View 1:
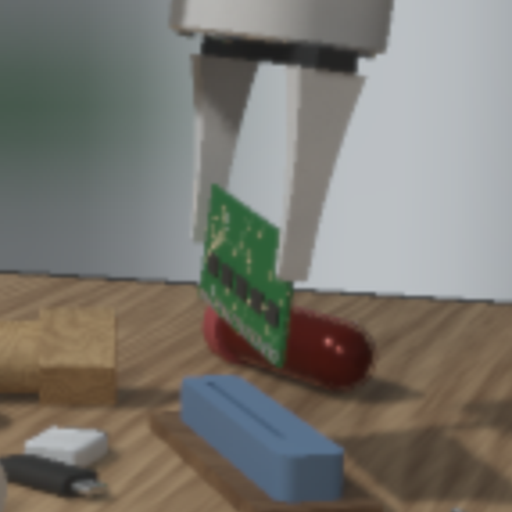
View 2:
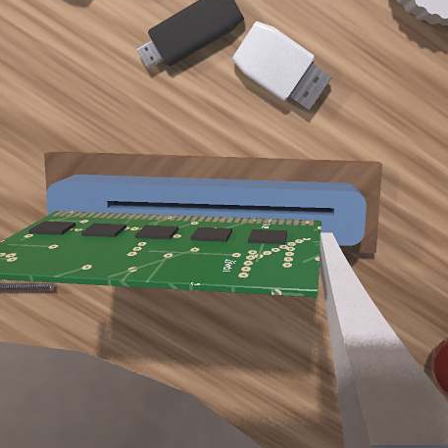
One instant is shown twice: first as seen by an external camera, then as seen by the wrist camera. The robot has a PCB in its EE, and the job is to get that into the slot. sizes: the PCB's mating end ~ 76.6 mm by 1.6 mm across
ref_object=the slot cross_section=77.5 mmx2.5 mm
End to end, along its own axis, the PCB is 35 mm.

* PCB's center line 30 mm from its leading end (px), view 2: x=135, y=272

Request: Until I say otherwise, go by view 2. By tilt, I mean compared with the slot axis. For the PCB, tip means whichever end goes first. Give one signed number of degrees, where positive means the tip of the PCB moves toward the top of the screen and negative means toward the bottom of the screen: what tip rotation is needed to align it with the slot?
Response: -4.4

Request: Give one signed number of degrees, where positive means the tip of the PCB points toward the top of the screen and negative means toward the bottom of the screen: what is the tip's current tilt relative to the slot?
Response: 4.4
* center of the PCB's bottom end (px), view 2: x=184, y=217
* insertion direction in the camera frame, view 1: [0.00, 0.98, 0.21]
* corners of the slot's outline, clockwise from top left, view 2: x=109, y=200, x=332, y=208, x=331, y=215, x=109, y=208

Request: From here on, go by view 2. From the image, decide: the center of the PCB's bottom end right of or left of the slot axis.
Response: left

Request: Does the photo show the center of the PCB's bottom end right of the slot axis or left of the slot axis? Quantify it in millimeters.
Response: left, 6 mm

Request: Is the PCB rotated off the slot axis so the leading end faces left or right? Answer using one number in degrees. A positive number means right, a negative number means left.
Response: 5.6
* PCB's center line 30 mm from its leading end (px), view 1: x=251, y=227
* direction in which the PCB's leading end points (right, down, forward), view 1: [-0.10, 0.95, 0.28]
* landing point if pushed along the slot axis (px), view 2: x=202, y=195
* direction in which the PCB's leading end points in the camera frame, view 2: [0.11, -0.23, 0.97]

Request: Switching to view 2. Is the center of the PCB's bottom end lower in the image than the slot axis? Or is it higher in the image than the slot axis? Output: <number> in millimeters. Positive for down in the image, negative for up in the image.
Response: -4

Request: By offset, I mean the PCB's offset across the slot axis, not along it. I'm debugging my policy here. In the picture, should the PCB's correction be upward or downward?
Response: Downward
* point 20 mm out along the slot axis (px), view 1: x=245, y=340
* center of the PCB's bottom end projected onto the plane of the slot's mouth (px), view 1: x=236, y=413
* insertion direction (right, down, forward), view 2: [0.01, -0.16, 0.99]
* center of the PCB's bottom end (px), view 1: x=238, y=330
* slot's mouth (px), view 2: x=220, y=208
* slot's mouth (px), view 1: x=244, y=408

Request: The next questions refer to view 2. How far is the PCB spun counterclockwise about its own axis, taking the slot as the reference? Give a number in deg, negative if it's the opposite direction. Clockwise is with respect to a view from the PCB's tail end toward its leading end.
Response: 1.8
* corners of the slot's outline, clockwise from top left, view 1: x=206, y=383, x=214, y=383, x=286, y=437, x=277, y=437
